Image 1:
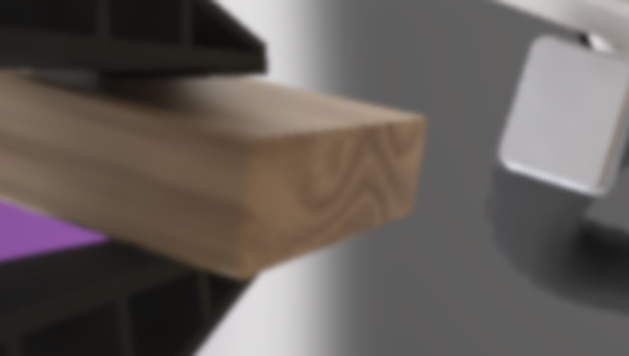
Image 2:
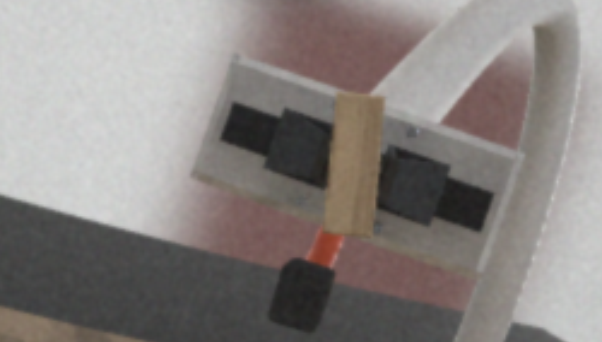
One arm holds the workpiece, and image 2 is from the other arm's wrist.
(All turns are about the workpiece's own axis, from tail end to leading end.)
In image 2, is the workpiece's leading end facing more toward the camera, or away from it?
toward
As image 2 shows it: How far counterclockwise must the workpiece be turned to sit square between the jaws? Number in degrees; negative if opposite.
-14
